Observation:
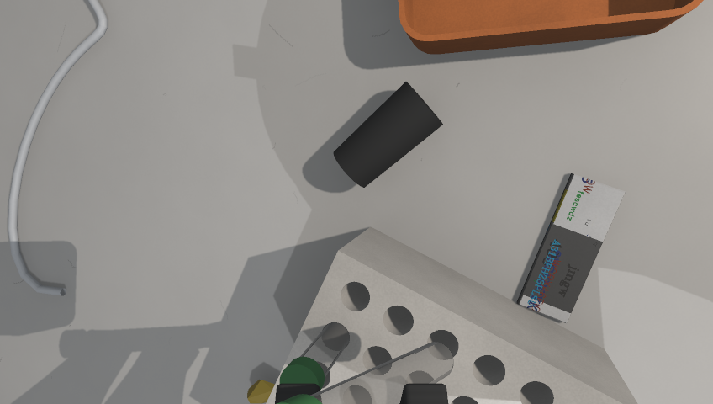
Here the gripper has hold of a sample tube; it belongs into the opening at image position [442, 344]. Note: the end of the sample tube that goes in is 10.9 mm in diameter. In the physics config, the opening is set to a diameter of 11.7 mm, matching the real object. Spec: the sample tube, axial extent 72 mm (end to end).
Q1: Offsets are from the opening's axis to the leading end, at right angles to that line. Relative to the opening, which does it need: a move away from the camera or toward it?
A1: away
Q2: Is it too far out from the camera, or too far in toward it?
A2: Too far in toward the camera, 7.9 mm.
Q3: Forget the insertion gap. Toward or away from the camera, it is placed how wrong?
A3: Too much toward the camera
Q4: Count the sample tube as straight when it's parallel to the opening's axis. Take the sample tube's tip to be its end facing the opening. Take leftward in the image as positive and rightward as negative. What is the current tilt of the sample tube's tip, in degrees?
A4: -19°
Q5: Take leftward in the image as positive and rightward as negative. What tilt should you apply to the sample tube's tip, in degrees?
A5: 19°
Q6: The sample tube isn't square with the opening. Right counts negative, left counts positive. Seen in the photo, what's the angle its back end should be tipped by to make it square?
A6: -19°
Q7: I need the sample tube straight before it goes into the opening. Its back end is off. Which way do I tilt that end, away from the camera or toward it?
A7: Away from the camera.
